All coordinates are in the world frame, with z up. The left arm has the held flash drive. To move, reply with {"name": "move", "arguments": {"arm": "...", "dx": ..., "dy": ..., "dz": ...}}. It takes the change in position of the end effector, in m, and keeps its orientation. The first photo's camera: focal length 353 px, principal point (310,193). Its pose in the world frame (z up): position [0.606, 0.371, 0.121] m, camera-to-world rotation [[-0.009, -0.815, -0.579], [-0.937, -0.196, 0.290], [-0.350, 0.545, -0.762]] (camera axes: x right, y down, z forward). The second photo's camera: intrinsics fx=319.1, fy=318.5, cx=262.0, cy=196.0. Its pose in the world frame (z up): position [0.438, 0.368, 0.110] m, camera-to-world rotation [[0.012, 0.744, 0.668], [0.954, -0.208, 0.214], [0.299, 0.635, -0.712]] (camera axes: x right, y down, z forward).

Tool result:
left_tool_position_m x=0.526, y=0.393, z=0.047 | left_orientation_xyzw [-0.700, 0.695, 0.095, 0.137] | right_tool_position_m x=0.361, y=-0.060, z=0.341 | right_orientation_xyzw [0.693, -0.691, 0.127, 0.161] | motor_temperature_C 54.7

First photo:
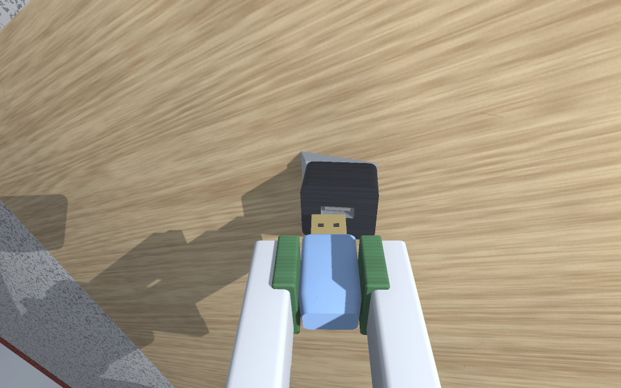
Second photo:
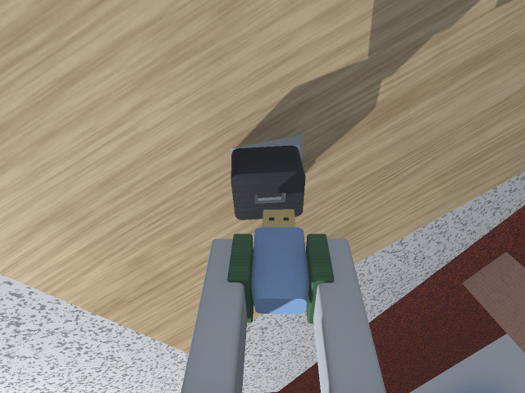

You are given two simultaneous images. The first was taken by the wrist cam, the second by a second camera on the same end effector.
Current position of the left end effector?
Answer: x=0.526, y=0.393, z=0.047
